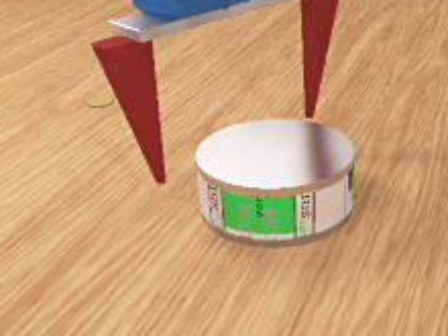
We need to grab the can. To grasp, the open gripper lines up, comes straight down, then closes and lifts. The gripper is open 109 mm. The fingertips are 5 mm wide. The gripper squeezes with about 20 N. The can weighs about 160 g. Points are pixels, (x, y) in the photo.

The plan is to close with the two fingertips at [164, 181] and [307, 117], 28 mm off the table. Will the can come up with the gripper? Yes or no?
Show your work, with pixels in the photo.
Way in: clear.
The fingers overlap it by 7 mm from their tips.
They meet a corner or a slope.
That's too steep for friction to hold.
Answer: No
